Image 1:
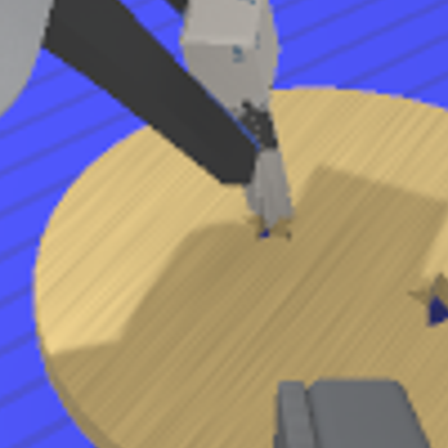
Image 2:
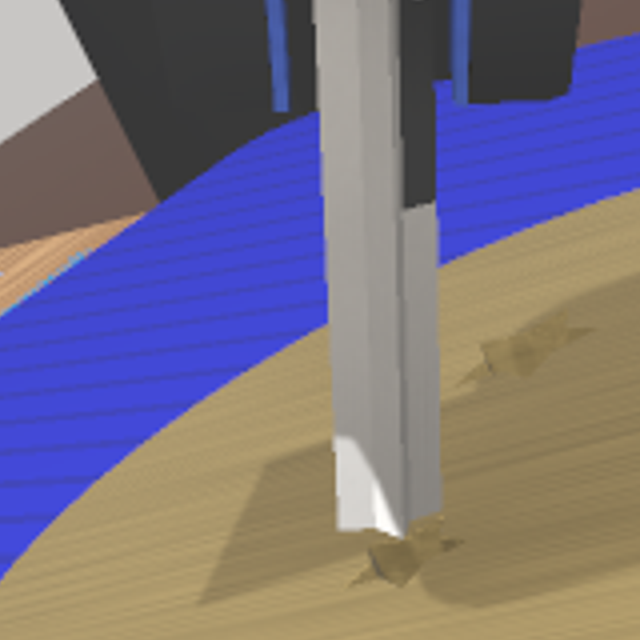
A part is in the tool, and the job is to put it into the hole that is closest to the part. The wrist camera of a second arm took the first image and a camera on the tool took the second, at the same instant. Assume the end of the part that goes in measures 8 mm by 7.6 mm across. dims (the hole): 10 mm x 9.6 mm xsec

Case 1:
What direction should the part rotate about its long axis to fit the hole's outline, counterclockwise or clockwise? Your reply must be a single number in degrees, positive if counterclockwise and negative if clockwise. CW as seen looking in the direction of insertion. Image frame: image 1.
-20

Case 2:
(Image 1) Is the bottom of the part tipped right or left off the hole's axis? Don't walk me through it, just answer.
right

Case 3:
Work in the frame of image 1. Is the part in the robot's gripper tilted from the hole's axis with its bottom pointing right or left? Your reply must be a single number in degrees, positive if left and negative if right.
-9

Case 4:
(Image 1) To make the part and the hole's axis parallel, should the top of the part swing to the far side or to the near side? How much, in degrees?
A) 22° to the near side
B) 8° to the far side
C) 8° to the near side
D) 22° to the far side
D

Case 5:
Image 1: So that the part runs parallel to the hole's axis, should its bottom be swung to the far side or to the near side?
near side

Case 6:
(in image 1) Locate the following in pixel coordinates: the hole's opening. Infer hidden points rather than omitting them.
(271, 223)

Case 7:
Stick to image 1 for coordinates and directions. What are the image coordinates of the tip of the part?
(273, 207)

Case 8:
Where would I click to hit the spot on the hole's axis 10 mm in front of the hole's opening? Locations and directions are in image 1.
(274, 180)

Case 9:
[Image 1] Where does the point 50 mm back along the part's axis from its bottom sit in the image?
(234, 55)

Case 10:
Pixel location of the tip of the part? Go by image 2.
(384, 512)

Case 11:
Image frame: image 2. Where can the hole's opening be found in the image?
(404, 555)

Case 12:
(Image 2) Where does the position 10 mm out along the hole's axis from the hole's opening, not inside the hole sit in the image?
(349, 441)

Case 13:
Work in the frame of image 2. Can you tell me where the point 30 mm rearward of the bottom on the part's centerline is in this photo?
(372, 122)

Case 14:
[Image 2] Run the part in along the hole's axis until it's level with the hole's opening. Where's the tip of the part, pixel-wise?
(404, 553)

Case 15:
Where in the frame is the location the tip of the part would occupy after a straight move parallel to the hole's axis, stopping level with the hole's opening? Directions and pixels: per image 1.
(271, 223)

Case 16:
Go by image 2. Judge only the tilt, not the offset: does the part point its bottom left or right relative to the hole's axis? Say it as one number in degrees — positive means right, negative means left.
-21
